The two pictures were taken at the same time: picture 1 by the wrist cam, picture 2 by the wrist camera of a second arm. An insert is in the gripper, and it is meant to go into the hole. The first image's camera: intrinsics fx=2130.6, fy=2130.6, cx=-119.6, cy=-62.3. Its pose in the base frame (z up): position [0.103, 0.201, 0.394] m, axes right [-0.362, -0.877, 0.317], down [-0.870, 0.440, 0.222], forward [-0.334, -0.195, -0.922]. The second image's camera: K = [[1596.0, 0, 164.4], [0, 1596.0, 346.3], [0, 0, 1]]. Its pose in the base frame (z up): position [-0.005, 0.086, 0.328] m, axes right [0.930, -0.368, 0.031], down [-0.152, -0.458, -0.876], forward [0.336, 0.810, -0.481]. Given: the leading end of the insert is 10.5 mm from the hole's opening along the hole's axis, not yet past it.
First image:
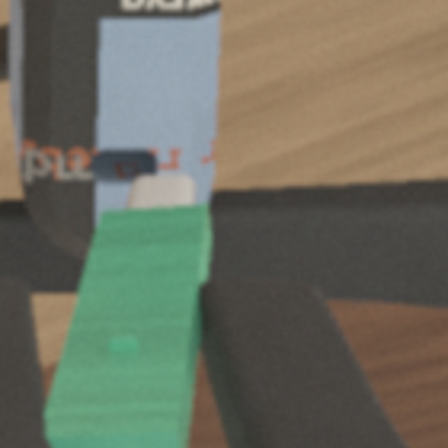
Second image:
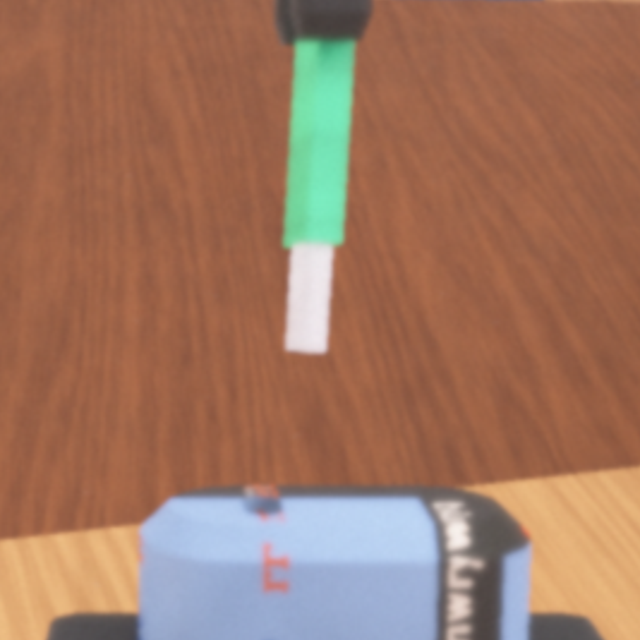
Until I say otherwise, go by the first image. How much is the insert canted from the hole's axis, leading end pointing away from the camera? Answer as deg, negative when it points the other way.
6
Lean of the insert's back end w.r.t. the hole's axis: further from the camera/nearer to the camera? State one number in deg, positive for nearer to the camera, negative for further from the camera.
6
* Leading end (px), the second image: (305, 351)
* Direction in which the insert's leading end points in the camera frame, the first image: [0.19, -0.20, 0.96]
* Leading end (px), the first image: (163, 189)
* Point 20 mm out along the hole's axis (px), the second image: (265, 201)
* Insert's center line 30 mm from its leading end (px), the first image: (125, 378)
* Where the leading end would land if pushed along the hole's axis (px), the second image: (303, 510)
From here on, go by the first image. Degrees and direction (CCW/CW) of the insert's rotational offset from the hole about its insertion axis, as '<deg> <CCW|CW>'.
8 CCW
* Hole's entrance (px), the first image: (124, 166)
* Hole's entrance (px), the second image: (262, 505)
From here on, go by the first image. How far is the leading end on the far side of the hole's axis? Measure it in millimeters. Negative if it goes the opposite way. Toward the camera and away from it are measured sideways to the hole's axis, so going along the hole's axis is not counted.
-2.1
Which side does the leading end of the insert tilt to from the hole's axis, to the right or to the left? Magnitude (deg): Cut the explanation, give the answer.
Right, 9°
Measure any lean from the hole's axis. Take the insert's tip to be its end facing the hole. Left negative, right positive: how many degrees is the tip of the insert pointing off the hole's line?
9°
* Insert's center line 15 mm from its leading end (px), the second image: (319, 117)
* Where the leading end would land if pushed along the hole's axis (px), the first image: (145, 130)
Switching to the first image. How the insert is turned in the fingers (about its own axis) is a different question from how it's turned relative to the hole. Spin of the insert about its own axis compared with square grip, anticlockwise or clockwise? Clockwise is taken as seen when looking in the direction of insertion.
Anticlockwise
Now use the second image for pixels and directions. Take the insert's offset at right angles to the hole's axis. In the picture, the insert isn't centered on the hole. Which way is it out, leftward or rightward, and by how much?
Rightward, 2.7 mm
